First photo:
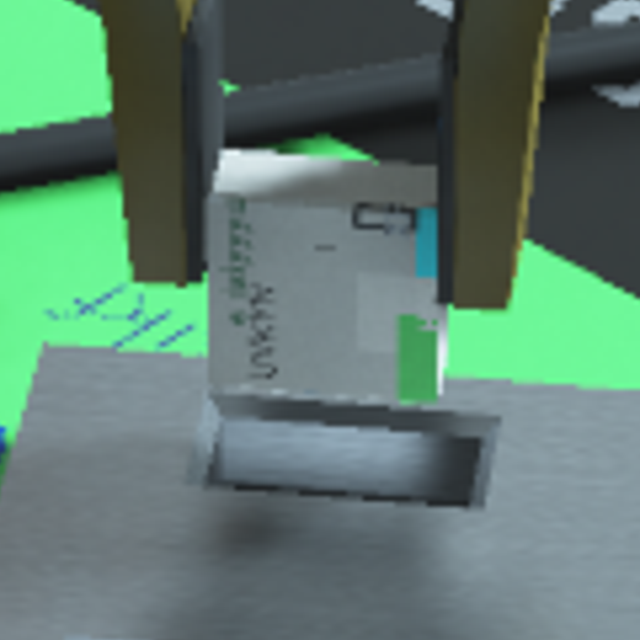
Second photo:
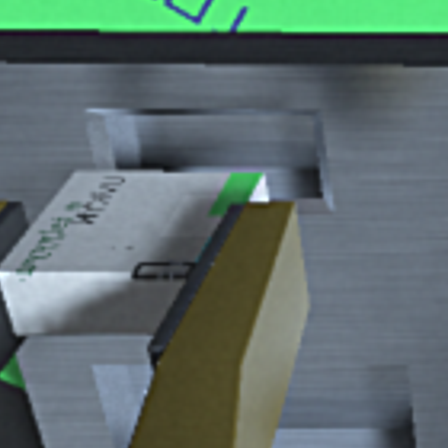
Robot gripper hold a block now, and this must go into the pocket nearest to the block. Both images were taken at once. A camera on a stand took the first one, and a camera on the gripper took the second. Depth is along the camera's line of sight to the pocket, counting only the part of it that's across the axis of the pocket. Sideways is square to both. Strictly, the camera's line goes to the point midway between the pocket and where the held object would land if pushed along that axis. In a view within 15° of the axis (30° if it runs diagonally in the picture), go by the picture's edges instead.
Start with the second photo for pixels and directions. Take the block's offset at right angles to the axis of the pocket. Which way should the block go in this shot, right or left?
It should go right.
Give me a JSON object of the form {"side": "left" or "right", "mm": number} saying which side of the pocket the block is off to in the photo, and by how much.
{"side": "left", "mm": 1.1}
